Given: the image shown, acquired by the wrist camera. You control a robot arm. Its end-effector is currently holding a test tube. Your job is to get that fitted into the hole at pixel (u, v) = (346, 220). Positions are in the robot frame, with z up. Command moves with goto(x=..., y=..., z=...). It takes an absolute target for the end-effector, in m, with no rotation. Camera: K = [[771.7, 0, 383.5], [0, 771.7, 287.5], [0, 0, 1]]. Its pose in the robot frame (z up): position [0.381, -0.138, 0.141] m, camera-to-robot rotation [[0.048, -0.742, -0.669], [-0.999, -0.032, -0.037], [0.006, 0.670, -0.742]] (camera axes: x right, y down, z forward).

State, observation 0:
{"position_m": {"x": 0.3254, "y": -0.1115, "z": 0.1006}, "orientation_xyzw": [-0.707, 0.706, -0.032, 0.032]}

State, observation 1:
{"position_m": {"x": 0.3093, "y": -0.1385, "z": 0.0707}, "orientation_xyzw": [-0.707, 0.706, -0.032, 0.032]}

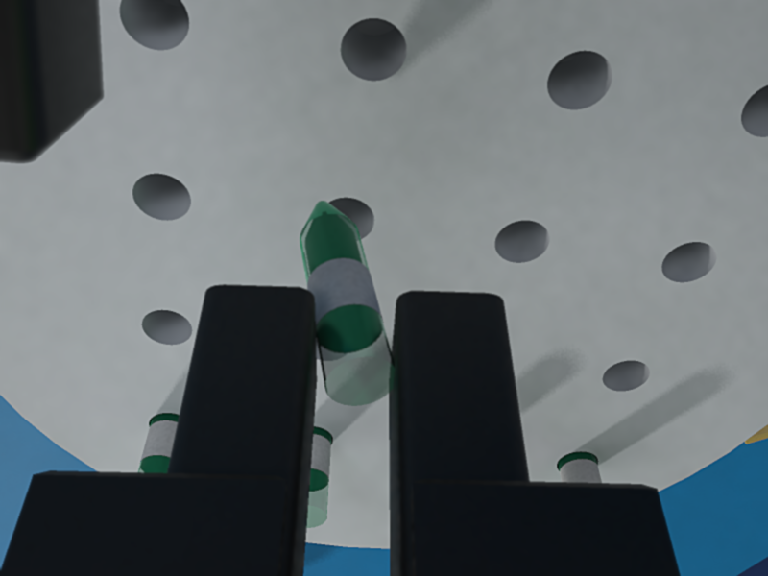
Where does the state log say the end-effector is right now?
{"x": 0.3093, "y": -0.1385, "z": 0.0707}

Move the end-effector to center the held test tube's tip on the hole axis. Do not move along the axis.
goto(x=0.2985, y=-0.1421, z=0.0707)

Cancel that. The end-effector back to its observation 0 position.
goto(x=0.3254, y=-0.1115, z=0.1006)
